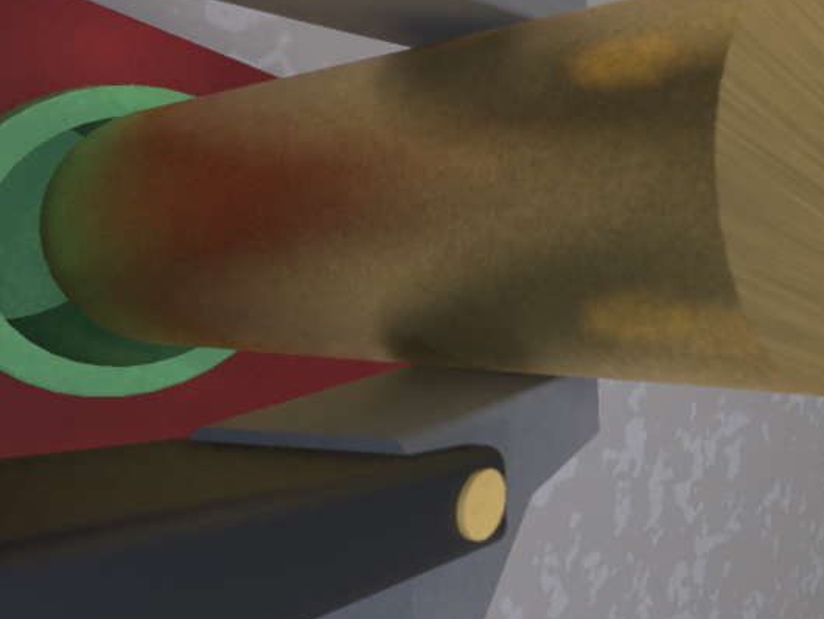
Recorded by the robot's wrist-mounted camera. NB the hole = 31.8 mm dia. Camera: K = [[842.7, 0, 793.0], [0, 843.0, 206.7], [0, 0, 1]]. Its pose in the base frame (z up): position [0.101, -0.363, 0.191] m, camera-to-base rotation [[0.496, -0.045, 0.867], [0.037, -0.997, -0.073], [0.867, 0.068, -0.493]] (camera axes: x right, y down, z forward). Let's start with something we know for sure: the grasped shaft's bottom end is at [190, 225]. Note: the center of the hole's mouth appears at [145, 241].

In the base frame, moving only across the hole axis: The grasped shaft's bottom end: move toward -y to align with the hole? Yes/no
yes

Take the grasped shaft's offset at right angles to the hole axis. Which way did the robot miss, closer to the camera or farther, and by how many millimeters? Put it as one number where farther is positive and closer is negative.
+2.0 mm

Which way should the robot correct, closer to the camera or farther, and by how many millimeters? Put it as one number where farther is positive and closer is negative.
-2.0 mm

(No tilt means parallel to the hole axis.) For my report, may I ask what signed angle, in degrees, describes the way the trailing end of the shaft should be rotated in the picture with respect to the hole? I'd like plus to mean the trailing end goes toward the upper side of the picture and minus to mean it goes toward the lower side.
-6°

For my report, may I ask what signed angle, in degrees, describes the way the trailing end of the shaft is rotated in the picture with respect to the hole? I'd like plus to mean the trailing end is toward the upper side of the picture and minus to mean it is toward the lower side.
+6°

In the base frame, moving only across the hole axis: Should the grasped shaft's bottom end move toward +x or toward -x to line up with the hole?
-x

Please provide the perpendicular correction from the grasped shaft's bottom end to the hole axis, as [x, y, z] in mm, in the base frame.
[-2.7, -2.3, 0.0]

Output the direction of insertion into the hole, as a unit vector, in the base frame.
[0.00, 0.00, -1.00]

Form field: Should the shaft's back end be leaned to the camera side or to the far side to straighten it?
The back end should be leaned 3° to the far side.

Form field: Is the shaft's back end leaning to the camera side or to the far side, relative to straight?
The back end leans 3° to the camera side.

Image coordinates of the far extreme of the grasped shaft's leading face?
[307, 245]

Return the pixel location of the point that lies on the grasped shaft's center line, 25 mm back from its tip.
[300, 217]

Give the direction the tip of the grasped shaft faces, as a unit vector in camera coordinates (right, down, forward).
[-0.86, 0.05, 0.51]

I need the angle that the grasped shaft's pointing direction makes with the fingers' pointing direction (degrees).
74

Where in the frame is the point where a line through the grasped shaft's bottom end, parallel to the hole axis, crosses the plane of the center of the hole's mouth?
[169, 221]
